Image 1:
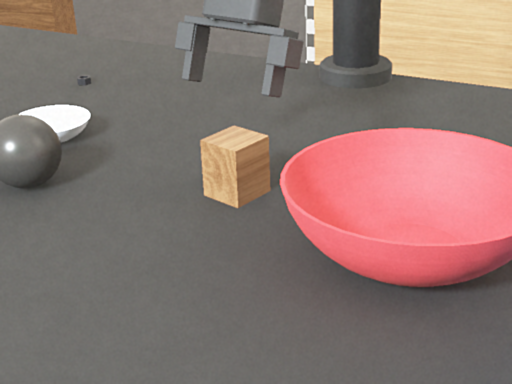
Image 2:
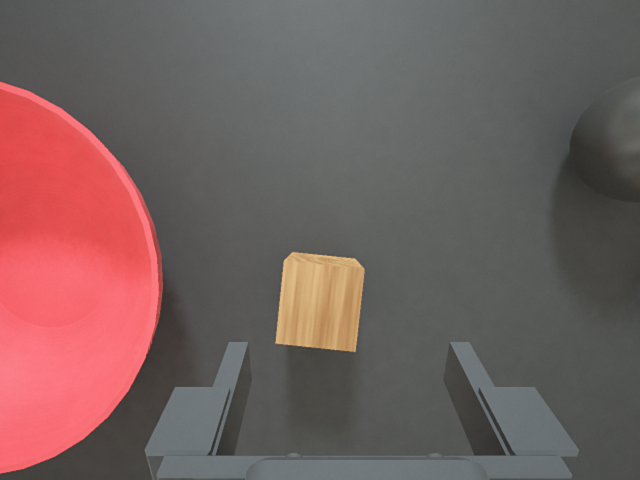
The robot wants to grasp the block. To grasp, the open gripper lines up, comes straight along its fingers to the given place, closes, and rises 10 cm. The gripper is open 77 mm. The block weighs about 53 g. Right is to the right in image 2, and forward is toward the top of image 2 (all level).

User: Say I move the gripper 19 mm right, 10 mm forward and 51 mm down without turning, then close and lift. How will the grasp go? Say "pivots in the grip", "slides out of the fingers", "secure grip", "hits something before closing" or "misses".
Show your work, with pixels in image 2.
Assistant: Open fingertips: [304, 304] and [448, 304]
Their height above the table: 40 mm
Way in: a finger hits the block at [291, 336].
Answer: hits something before closing
